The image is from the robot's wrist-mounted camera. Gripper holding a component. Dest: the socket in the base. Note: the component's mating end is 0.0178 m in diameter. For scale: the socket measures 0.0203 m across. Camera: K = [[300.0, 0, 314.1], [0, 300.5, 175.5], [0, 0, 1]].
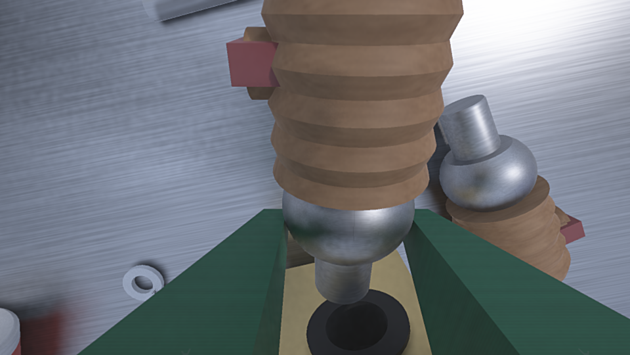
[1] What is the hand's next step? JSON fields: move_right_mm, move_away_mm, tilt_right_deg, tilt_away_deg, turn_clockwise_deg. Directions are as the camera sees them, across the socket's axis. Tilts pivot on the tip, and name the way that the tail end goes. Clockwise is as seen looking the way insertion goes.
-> {"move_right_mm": 1.2, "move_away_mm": -4.8, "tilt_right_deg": -12, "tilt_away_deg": 13, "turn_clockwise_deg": 0}
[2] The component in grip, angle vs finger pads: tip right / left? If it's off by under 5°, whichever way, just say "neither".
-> neither
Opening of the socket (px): (356, 323)
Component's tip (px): (342, 282)
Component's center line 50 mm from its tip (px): (350, 139)
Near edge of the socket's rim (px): (362, 349)
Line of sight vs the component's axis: 42°
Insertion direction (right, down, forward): [0.23, 0.93, 0.28]
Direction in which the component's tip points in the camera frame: [0.00, 0.88, 0.48]
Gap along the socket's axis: 12.7 mm
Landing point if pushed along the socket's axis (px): (349, 313)
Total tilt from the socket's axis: 18°
